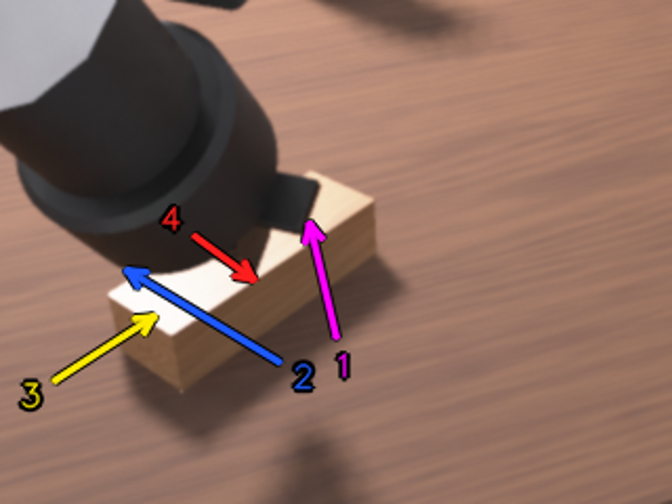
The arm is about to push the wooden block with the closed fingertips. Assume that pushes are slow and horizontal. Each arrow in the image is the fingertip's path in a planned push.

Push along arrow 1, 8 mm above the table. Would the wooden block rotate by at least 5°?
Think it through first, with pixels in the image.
The push goes from (336, 337) to (309, 223).
In the image, it goes mostly up.
The center of mass is at (252, 271). Projected to the push's height, it's at (253, 282).
The push's line passes right of the center of mass.
Pushing up, right of the center of mass, turns it counterclockwise.
Answer: Yes
